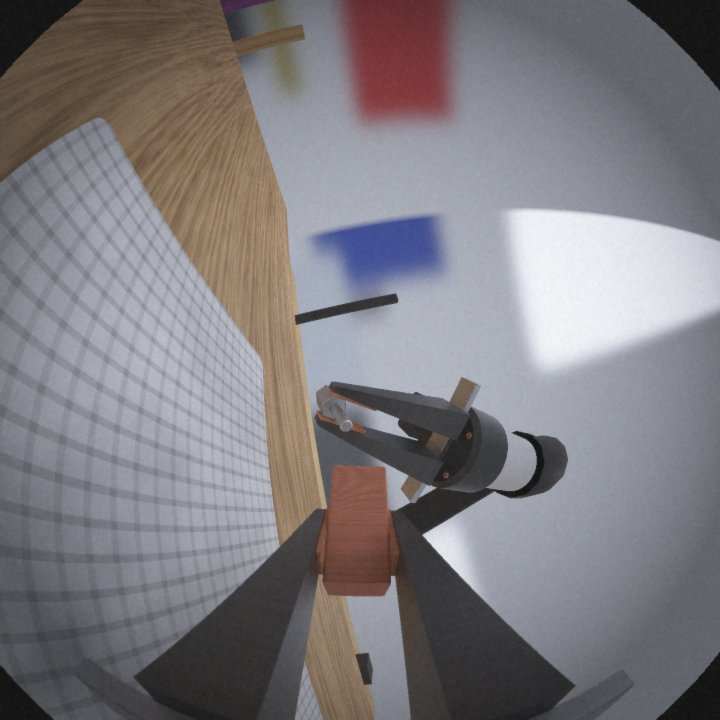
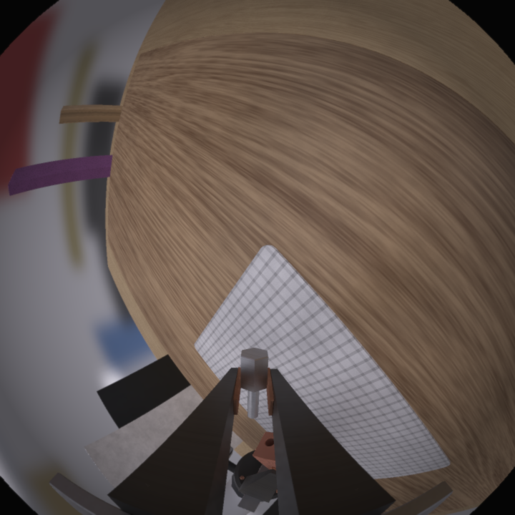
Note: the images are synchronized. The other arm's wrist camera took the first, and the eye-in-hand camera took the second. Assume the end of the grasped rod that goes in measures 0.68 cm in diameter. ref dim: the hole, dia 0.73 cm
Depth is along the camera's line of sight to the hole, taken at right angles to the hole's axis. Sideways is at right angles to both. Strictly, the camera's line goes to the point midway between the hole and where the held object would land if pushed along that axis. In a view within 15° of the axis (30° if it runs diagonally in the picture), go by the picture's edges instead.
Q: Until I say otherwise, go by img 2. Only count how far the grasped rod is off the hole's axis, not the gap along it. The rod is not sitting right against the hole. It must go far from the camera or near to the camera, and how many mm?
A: Near to the camera, by 3 mm.

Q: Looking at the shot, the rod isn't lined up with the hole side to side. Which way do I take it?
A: Left

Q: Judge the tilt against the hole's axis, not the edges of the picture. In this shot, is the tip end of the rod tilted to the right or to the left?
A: It's tilted to the left.

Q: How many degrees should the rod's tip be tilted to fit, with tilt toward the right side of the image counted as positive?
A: 27°
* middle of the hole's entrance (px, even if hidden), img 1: (352, 475)
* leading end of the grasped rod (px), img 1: (346, 426)
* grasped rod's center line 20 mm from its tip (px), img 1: (337, 411)
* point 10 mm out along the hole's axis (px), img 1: (353, 458)
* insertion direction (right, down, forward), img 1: [-0.03, 0.57, -0.82]
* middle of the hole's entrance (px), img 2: (269, 442)
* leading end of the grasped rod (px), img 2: (252, 415)
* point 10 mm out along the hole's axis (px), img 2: (264, 436)
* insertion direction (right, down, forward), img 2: [0.41, 0.90, 0.15]
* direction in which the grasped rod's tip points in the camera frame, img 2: [-0.02, 1.00, 0.02]
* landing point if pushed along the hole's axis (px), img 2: (270, 437)
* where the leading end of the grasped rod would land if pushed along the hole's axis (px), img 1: (343, 473)
